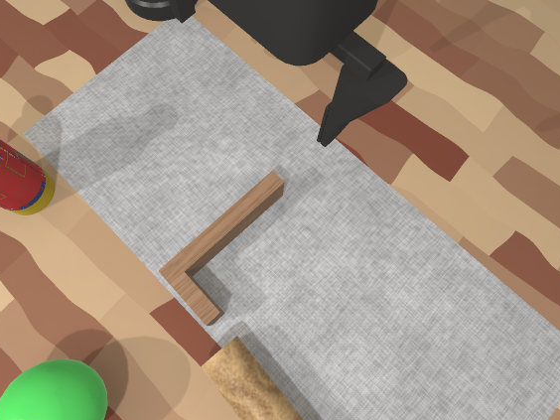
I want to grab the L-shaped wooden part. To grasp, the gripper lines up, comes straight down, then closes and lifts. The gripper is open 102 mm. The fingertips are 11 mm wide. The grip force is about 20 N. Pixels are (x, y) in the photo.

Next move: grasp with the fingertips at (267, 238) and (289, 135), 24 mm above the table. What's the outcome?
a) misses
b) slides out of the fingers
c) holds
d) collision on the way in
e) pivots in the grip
b
